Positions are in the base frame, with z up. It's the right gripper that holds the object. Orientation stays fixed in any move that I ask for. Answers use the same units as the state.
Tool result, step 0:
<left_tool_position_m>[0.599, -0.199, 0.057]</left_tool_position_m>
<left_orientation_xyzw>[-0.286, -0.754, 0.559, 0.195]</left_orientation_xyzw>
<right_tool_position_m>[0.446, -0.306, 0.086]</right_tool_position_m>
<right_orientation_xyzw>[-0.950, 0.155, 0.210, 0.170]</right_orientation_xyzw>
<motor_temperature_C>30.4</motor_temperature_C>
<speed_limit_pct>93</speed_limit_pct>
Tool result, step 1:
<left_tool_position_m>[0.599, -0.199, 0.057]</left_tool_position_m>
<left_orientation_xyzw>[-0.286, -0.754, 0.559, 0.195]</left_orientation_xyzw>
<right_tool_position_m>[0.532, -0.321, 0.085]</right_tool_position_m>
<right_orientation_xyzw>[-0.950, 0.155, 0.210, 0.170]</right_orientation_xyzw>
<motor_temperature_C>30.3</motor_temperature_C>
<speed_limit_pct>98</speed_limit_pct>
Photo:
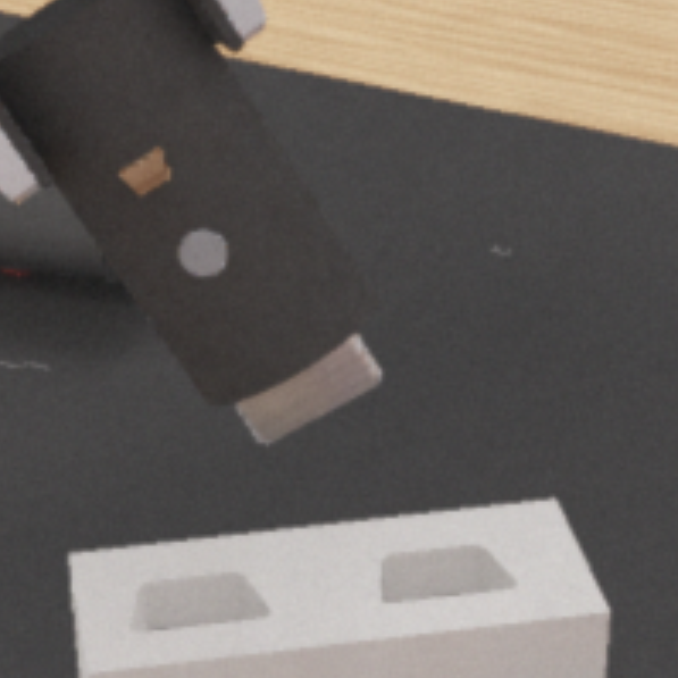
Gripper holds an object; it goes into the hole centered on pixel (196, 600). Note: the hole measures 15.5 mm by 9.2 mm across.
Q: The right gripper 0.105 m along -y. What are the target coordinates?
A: [0.532, -0.426, 0.085]

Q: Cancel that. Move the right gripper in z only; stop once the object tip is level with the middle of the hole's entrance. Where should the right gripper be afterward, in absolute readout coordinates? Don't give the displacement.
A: [0.532, -0.321, 0.061]
